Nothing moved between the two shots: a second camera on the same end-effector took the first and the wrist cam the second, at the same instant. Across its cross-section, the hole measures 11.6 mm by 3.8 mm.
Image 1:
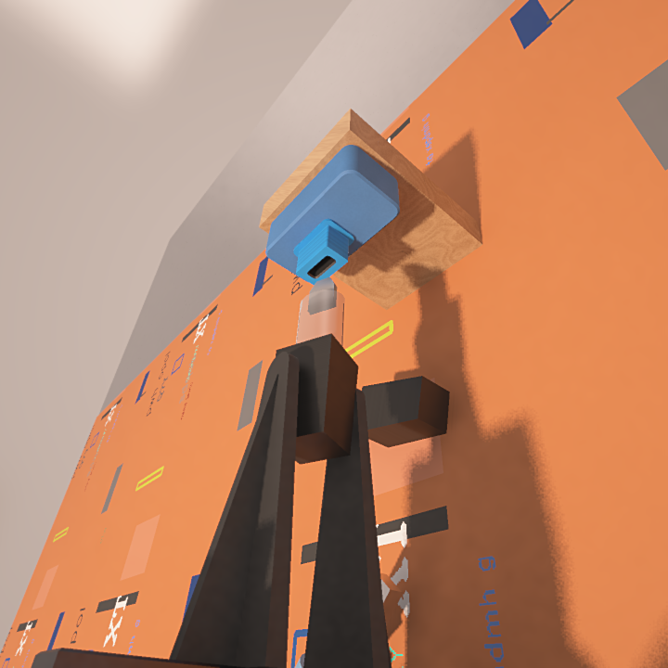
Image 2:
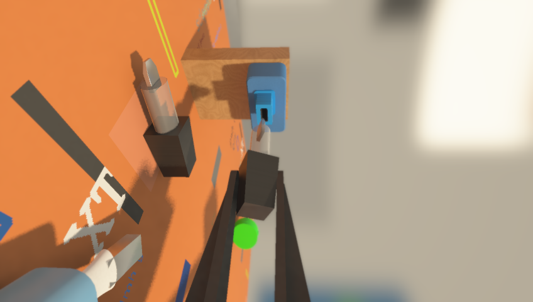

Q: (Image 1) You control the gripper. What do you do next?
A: Roll the held piece 22° counterclockwise, as seen from its back end. Move the held piece 1.3 mm left and 0.9 mm closer to the camera. Then guide it straight in.
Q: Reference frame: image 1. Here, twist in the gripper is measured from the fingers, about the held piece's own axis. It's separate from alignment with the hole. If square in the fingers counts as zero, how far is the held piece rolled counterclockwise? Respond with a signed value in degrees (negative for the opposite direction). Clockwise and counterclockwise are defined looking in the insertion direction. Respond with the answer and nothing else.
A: -22
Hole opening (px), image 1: (321, 267)
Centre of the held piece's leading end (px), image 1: (323, 280)
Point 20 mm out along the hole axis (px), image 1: (318, 307)
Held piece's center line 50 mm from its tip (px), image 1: (314, 398)
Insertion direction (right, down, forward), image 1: [0.04, -0.78, 0.63]
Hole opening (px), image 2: (264, 115)
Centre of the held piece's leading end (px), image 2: (261, 121)
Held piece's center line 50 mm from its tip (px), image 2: (256, 184)
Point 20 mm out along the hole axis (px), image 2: (262, 136)
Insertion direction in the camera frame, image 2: [0.04, -0.78, 0.63]
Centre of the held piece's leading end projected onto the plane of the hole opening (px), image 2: (262, 115)
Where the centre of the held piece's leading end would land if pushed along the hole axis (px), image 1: (324, 269)
